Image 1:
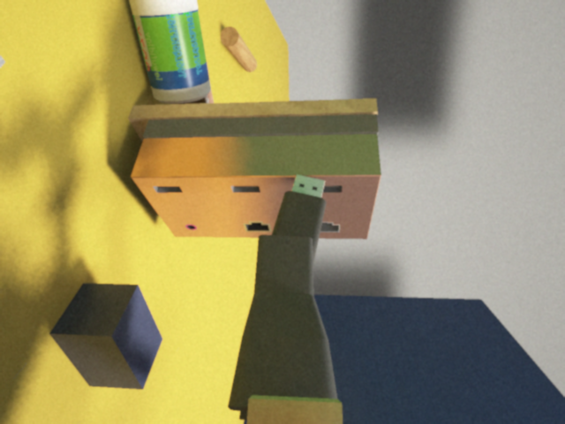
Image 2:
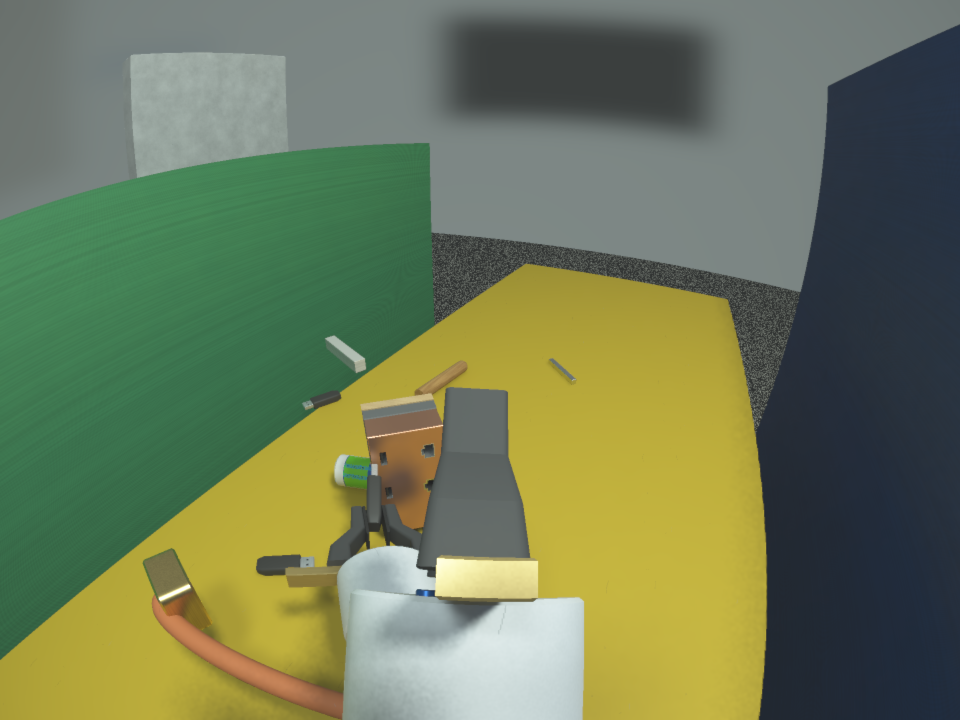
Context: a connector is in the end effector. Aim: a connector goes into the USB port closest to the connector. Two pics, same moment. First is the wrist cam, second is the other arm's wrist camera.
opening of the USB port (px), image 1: x=327, y=189
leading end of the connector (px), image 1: x=310, y=180
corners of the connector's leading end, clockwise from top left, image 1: x=296, y=173, x=325, y=180, x=323, y=187, x=295, y=181
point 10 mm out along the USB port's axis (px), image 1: x=327, y=208
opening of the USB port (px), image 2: x=383, y=458
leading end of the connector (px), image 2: x=374, y=469
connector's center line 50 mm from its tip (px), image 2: x=373, y=525
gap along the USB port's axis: 1.4 mm
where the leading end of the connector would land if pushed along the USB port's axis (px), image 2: x=374, y=467
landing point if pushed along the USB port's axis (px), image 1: x=310, y=178

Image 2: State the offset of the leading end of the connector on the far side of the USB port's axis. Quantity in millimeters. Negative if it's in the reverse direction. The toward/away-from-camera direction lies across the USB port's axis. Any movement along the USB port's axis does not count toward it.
+7.0

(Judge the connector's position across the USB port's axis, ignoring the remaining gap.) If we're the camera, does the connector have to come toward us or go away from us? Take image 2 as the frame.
toward us

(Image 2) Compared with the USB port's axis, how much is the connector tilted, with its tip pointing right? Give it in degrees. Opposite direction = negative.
+10

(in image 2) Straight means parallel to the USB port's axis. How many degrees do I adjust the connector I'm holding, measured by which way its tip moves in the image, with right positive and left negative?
-10°

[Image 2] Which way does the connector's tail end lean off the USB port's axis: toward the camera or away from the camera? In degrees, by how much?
away, 9°

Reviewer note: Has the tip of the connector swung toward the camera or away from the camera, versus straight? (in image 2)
The tip has swung 9° toward the camera.

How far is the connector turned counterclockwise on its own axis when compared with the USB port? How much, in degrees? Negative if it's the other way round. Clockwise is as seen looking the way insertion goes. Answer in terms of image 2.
-9

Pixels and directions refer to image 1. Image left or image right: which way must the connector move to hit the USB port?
Image right

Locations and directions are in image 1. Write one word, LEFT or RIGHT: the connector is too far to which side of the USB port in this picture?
LEFT
